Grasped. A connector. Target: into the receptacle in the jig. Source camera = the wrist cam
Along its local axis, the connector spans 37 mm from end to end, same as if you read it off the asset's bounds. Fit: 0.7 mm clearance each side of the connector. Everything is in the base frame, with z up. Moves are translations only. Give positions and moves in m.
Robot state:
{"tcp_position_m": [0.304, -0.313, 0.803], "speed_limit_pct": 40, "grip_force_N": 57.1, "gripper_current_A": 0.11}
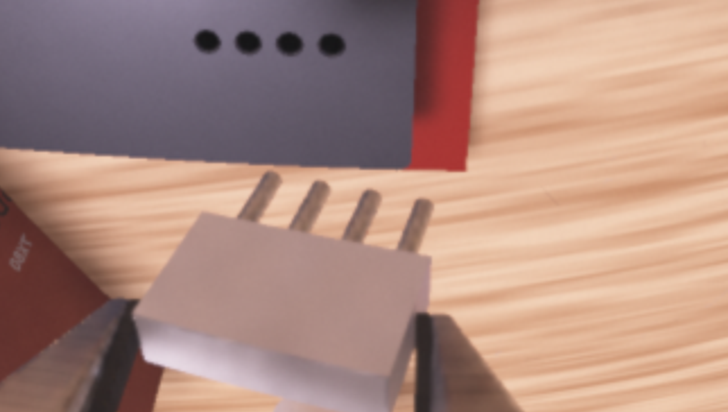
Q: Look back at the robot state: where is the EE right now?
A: [0.304, -0.313, 0.803]
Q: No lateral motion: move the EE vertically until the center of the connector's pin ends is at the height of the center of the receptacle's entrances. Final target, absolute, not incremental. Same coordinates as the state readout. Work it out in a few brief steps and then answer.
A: Now at [0.304, -0.313, 0.803]
Move by [0.000, 0.000, -0.041]
x: 0.304 + 0.000 = 0.304
y: -0.313 + 0.000 = -0.313
z: 0.803 - 0.041 = 0.762
So: [0.304, -0.313, 0.762]
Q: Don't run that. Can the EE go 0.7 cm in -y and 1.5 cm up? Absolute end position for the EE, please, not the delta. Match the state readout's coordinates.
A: [0.304, -0.320, 0.818]
